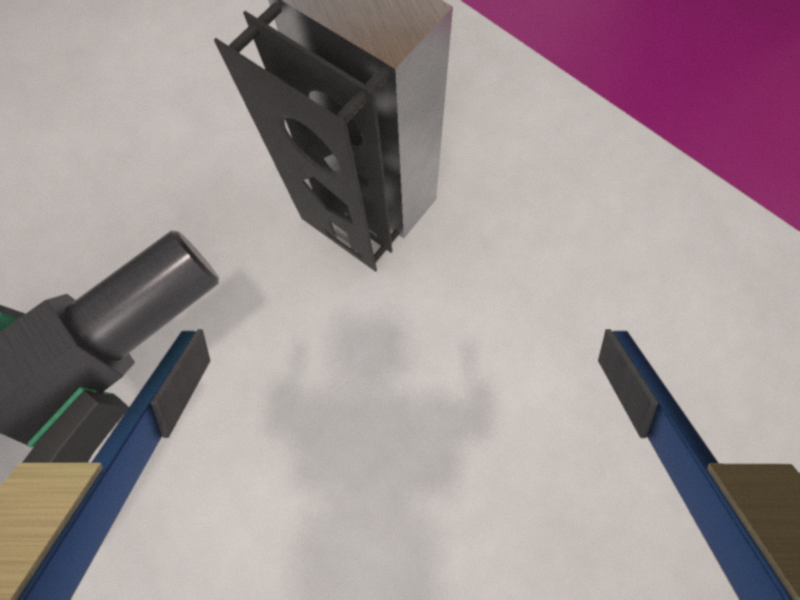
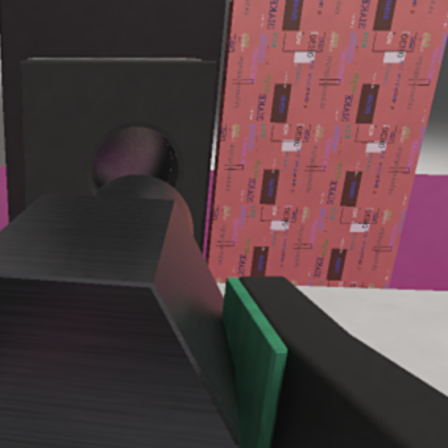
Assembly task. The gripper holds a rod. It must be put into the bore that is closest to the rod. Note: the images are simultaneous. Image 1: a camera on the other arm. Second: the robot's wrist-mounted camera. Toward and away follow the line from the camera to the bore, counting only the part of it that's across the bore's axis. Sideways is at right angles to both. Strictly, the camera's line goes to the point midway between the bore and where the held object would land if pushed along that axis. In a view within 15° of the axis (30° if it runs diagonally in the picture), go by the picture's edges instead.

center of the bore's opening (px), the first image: [310, 147]
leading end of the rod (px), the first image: [198, 255]
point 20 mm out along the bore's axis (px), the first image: [283, 176]
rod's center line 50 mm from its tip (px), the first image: [106, 324]
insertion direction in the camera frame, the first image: [0.61, -0.76, 0.23]
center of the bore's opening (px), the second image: [135, 172]
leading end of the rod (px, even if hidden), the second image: [137, 229]
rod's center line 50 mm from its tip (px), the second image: [110, 291]
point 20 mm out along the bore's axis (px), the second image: [140, 182]
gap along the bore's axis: 73.7 mm
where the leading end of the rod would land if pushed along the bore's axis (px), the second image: [120, 179]
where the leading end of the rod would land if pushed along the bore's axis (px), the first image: [302, 144]

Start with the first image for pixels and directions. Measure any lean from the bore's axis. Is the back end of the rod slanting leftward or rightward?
It slants leftward.

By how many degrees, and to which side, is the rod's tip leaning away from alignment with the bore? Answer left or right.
10 degrees, right

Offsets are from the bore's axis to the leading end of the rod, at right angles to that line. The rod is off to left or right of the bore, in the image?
Left

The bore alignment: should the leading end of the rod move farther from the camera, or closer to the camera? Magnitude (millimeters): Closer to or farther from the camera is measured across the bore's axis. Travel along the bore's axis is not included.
closer, 5.3 mm

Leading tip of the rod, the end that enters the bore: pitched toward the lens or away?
Toward the lens

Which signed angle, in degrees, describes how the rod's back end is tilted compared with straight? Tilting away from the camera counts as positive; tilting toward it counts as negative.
+6°

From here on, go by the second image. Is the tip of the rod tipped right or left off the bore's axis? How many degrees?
right, 12°

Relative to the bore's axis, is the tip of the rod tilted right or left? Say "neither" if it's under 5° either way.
right
